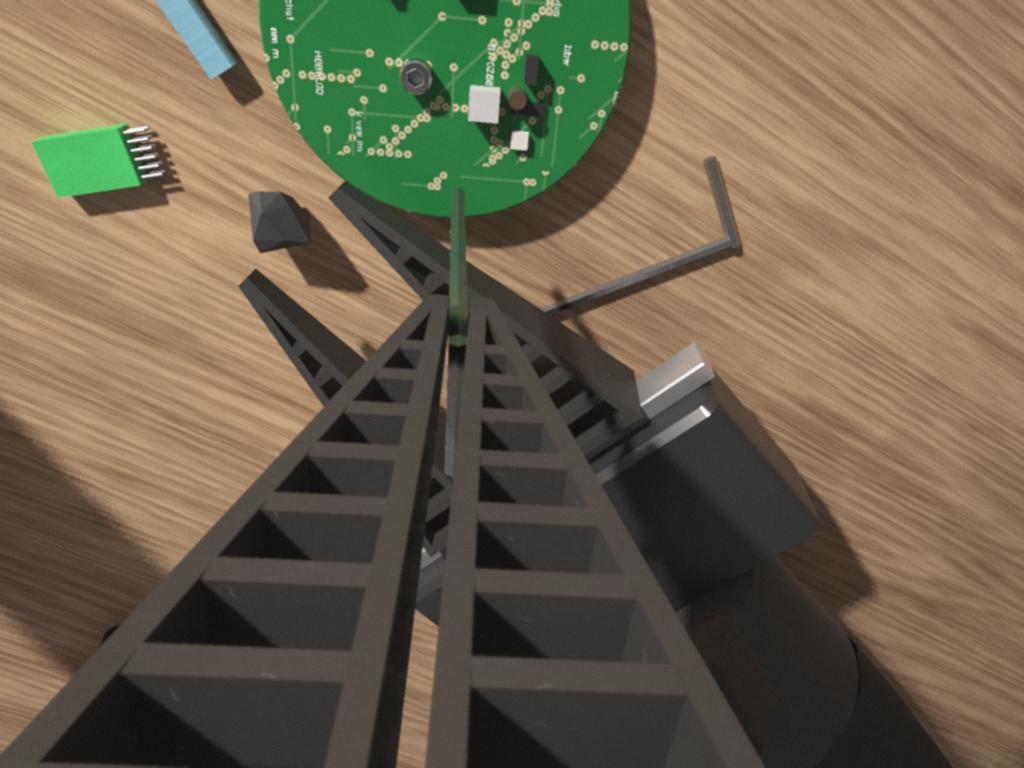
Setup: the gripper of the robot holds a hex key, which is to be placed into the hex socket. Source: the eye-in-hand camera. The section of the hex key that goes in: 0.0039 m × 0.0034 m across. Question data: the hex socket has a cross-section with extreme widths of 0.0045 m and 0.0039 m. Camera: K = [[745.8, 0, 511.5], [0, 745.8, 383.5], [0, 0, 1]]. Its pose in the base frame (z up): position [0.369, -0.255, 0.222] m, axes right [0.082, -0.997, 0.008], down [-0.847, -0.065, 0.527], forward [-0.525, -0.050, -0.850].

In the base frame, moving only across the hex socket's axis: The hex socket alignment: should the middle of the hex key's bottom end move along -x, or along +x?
+x
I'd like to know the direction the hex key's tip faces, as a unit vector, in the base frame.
[0.03, 0.05, -1.00]
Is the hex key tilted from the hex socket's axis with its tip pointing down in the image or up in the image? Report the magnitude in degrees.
2° up
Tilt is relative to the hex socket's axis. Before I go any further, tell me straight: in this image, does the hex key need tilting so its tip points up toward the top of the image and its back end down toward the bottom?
No
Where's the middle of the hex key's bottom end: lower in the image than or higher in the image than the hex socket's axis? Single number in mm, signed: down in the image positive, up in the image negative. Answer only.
25.8
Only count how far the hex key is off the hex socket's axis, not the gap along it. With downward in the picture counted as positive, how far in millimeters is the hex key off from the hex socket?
+25.8 mm
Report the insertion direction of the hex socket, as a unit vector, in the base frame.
[0.00, 0.00, -1.00]
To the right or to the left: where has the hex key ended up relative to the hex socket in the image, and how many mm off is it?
To the right, 10.9 mm
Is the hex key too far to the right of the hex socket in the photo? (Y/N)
Y
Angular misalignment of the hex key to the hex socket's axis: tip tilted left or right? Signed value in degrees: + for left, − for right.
3
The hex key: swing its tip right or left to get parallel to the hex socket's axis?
right
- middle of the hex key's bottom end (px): [458, 194]
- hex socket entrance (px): [415, 78]
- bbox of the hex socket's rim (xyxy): [407, 69, 422, 86]
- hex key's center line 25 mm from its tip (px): [458, 231]
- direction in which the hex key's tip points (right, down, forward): [-0.06, -0.56, 0.83]
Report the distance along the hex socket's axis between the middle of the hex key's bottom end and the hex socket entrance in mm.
Can't tell exactly when looking along the axis: roughly 8 to 30 mm. A look from the side would settle it.
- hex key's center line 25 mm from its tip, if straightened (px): [452, 227]
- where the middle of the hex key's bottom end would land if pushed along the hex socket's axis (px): [460, 177]
